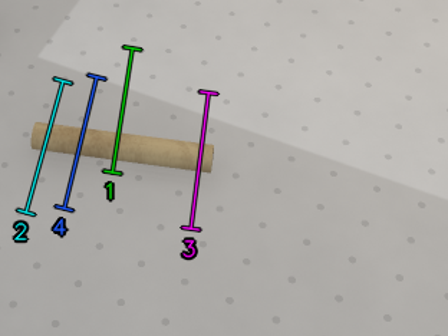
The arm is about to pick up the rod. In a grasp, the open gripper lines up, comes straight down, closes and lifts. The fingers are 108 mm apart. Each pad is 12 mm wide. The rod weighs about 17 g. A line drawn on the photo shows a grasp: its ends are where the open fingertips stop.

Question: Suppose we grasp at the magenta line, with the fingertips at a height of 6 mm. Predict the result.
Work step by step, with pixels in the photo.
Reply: Open fingertips: (190, 228) and (208, 92)
Way in: clear.
The fingers overlap it by 12 mm from their tips.
Width at the pads: 17 mm
Once gripped, the pads press on it head-on.
Weight: about 17 g
Center of mass: (122, 147), 50 mm horizontally from the middle of where it's gripped
The pads can hold that.
Answer: It's held firmly, and lifts cleanly.
